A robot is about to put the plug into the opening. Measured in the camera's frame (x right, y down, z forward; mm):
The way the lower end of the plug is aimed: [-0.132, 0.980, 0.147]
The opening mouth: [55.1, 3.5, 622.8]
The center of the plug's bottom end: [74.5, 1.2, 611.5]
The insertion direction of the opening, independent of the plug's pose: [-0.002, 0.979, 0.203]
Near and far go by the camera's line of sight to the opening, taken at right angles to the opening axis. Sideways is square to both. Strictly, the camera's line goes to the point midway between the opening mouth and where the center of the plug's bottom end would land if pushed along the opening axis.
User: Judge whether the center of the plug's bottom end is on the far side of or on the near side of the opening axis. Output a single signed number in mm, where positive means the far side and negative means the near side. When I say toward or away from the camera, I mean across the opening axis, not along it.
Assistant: -8.4
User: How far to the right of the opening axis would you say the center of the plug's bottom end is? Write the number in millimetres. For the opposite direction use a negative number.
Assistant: 20.4
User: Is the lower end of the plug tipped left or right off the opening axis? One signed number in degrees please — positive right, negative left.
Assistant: -7.1
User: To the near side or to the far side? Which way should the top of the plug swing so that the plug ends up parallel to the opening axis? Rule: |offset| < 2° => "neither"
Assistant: Near side
